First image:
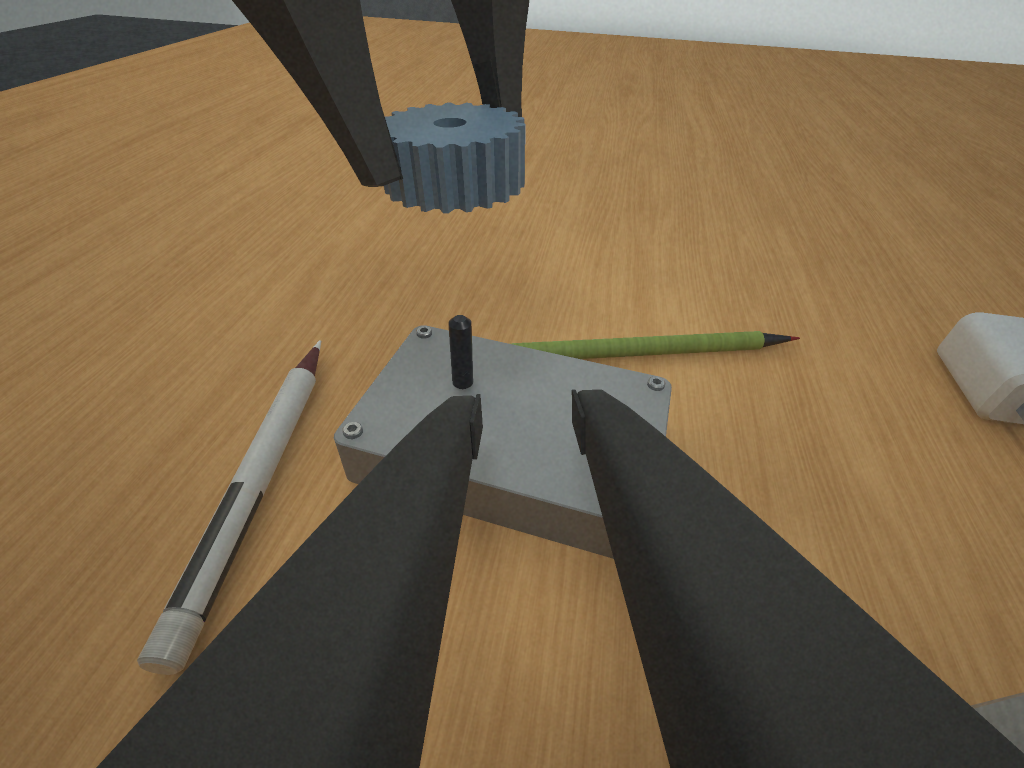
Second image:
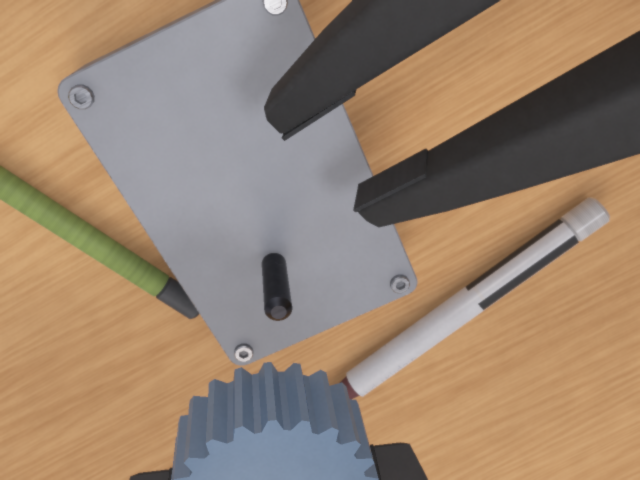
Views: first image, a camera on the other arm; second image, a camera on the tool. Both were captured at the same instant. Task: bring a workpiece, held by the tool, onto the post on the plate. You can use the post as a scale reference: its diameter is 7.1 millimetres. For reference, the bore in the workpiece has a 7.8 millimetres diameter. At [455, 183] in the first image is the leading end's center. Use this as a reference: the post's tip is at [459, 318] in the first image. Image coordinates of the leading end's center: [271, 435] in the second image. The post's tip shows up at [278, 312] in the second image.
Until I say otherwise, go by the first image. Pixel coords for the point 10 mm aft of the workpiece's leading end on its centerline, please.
[451, 141]
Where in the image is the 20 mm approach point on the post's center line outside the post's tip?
[456, 258]
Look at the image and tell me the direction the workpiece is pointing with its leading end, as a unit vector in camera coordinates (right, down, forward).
[0.01, 0.72, 0.69]
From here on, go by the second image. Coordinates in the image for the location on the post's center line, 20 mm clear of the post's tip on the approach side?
[283, 361]
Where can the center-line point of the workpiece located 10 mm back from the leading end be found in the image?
[274, 477]
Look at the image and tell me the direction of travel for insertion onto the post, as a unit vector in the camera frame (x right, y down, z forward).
[-0.12, -0.43, 0.90]
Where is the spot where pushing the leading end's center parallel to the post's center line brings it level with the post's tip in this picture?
[264, 323]
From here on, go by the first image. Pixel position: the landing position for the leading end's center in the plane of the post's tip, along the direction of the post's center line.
[460, 309]
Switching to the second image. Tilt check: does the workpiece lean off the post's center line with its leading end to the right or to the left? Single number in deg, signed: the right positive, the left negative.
-1
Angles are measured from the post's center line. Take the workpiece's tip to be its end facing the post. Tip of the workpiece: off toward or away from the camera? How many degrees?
Toward, 2°
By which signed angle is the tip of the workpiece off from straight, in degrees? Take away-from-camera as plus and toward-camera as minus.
-2°
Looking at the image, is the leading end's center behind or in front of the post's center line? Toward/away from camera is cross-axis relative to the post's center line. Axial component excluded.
behind
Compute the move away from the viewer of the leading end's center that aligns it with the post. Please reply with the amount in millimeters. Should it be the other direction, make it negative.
-3.0
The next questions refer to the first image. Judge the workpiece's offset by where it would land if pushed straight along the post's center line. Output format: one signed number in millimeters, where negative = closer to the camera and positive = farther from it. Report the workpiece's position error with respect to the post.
4.7
